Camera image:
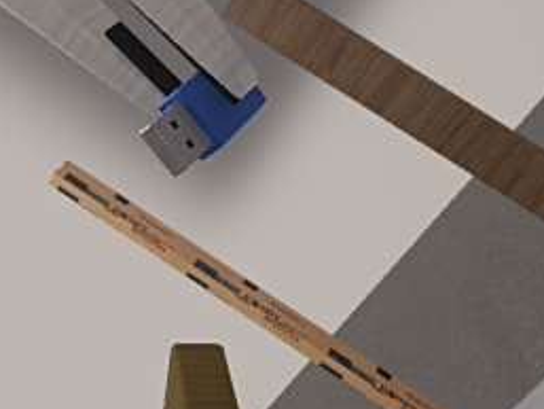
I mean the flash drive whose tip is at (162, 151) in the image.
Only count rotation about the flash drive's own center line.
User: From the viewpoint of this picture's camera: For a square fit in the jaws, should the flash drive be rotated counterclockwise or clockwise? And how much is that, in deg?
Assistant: 9° counterclockwise
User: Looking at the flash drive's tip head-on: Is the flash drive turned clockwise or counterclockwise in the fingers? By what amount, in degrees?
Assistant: 9° clockwise
